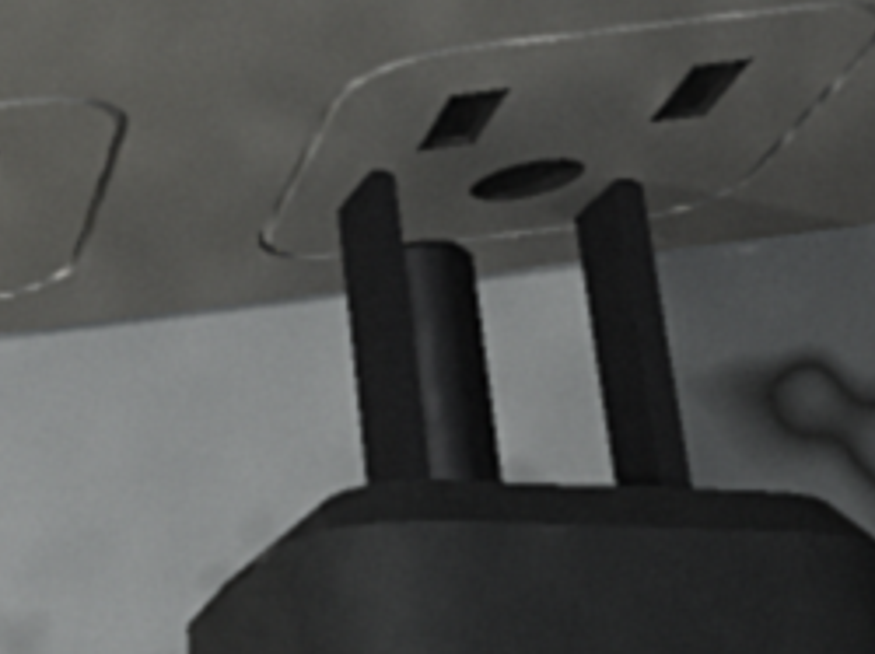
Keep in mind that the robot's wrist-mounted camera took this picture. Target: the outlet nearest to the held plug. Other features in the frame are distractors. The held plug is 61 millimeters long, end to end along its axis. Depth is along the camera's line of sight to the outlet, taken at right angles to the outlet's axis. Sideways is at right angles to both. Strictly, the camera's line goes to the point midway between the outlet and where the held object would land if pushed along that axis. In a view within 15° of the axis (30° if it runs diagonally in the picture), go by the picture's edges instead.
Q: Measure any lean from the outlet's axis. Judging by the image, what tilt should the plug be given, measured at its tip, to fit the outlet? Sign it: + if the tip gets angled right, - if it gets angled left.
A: -9°

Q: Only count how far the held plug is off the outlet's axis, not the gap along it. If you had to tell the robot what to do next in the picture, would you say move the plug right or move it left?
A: I'd say move it right.

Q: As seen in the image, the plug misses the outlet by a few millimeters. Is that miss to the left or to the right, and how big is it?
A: To the left, 6.1 mm
